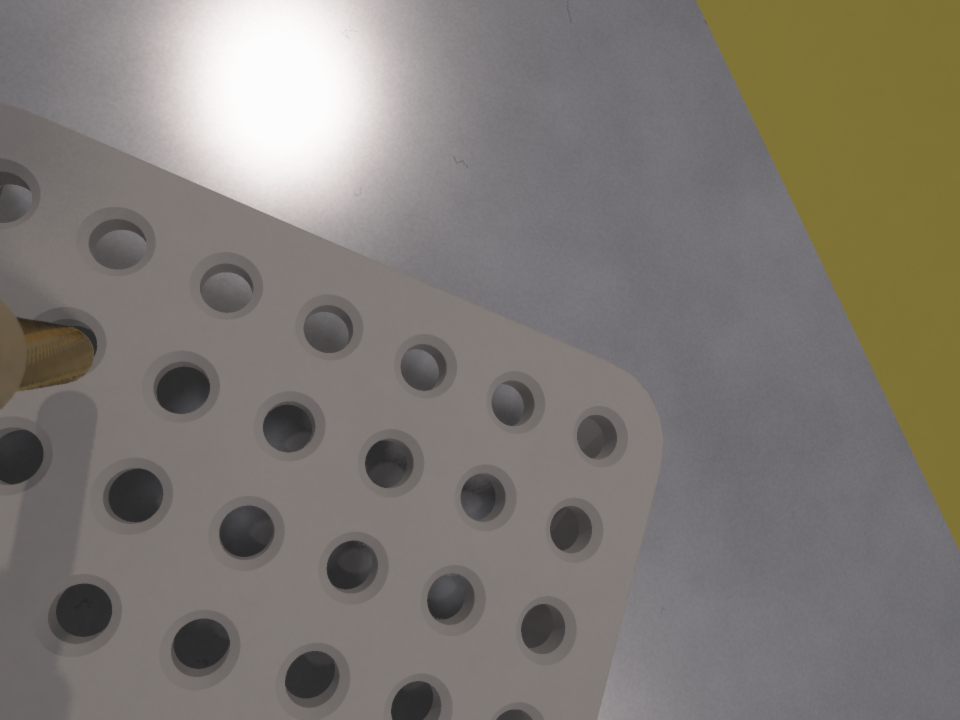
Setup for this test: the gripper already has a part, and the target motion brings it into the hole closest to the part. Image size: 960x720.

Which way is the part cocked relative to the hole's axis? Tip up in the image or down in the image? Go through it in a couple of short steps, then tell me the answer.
Tip at (63, 354)
20 mm back along its center line: (23, 354)
If it were straight, that would be at (24, 324)
The difference has a component of 29.9 px down in the image
At about 8.9 px/mm, that's 29.9 / 8.9 = 3.4 mm
Its top leans asin(3.4 / 20) = 10° that way, so its tip points up in the image
Answer: up
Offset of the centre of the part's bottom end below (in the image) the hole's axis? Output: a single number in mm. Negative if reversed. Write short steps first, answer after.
Tip at (63, 354), hole at (64, 343)
Gap along the axis ≈ 10.4 mm
Pushed straight in, it lands at (78, 366)
Its miss has a component of 21.7 px down in the image
Scale that way ≈ 6.6 px/mm
Offset = 21.7 / 6.6 = 3.3 mm
Answer: 3.3
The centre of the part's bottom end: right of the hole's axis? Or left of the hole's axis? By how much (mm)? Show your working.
Tip at (63, 354), hole at (64, 343)
Gap along the axis ≈ 10.4 mm
Pushed straight in, it lands at (78, 366)
Its miss has a component of 15.7 px right
Scale that way ≈ 7.48 px/mm
Offset = 15.7 / 7.48 = 2.1 mm
Answer: right, 2.1 mm
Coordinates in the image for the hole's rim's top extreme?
(67, 316)
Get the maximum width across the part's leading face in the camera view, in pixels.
63 px
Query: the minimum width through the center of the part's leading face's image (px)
56 px
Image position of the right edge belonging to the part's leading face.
(94, 356)
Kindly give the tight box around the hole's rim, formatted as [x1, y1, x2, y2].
[33, 316, 95, 371]
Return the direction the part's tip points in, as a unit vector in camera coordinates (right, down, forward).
[-0.32, 0.00, 0.95]
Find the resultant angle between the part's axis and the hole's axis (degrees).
10 degrees
